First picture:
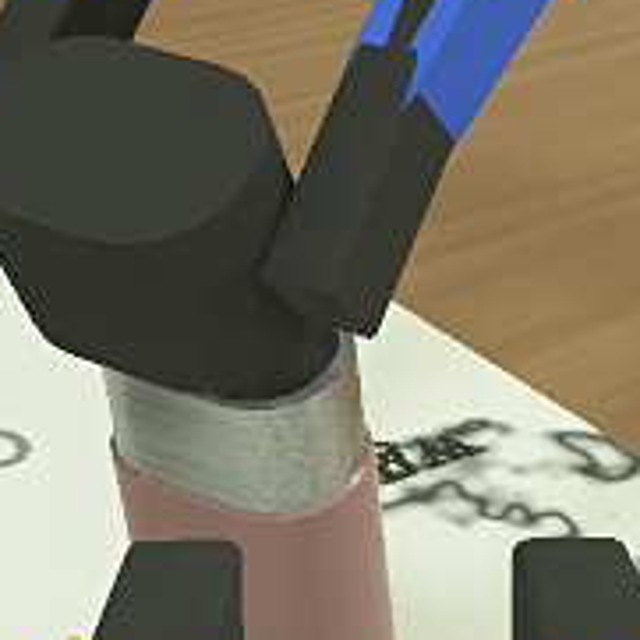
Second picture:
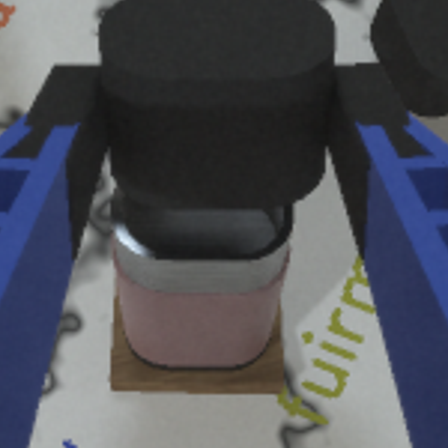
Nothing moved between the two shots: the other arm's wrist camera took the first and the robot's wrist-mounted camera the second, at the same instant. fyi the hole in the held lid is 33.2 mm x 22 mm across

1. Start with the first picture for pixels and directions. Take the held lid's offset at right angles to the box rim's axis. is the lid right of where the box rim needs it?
no

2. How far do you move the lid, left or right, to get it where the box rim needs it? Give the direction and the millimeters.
5 mm right

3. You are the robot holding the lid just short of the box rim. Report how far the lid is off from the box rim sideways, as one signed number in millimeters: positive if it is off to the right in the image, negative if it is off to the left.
-5 mm

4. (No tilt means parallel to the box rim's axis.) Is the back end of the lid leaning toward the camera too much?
Yes

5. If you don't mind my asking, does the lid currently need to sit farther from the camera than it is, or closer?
farther

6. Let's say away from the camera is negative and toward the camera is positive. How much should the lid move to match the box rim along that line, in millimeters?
-2 mm

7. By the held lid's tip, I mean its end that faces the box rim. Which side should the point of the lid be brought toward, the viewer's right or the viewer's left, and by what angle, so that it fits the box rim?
The viewer's left, 10°

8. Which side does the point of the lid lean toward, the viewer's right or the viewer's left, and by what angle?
The viewer's right, 10°

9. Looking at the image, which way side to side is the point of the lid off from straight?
Right
